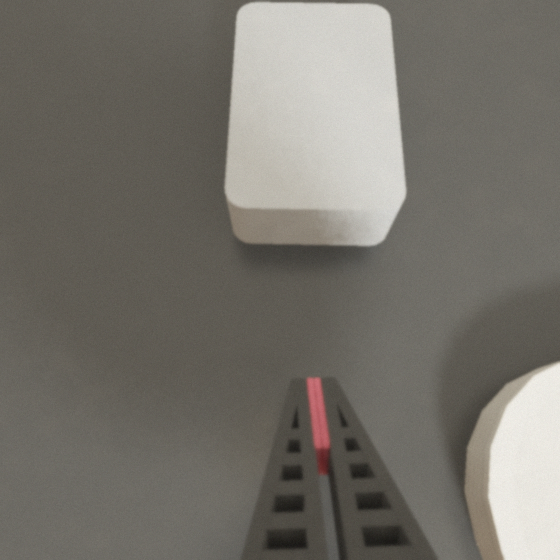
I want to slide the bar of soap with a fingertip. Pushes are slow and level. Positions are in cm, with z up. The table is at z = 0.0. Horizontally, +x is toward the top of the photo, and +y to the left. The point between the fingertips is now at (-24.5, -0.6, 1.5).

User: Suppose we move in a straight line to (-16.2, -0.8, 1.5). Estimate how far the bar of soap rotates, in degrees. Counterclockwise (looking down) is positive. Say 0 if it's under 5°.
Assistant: 0

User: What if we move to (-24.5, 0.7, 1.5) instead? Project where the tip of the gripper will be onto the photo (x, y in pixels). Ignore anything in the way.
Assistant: (267, 391)
